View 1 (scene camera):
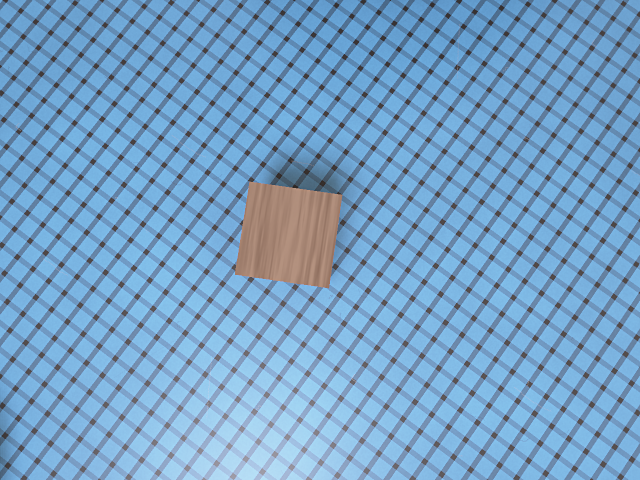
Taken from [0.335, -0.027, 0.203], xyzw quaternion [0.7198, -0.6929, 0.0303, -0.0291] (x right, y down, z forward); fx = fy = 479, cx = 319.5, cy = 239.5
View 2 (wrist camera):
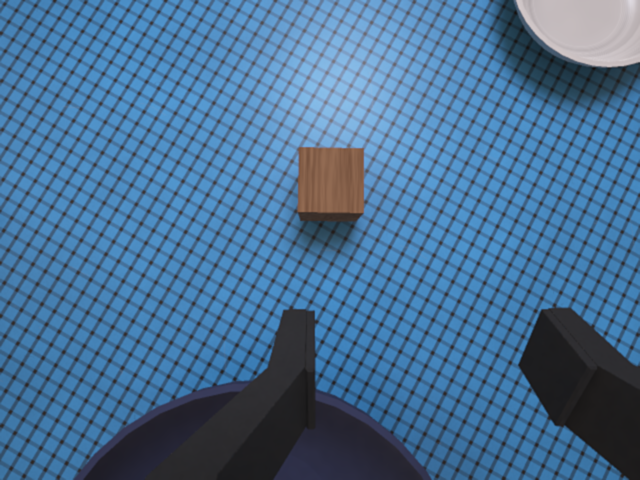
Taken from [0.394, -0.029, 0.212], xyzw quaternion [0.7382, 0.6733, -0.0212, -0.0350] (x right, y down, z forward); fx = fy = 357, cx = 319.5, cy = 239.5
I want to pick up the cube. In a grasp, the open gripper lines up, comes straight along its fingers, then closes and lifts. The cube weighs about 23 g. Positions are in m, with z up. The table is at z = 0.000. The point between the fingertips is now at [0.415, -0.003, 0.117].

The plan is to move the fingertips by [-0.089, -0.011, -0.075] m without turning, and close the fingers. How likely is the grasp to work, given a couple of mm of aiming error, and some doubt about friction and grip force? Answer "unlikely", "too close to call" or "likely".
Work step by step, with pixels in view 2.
Open fingertips: [276, 126] and [390, 127]
Their height above the table: 0.042 m
Way in: clear.
Between the pads: nothing. They close 0.005 m to the side of it.
Answer: unlikely

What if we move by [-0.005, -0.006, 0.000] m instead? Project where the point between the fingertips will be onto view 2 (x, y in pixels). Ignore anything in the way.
[397, 320]

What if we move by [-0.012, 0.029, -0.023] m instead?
[483, 279]

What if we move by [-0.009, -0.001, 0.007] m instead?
[422, 305]

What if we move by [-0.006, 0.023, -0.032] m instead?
[457, 298]

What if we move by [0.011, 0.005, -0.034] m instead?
[410, 350]

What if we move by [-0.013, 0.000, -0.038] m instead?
[386, 282]
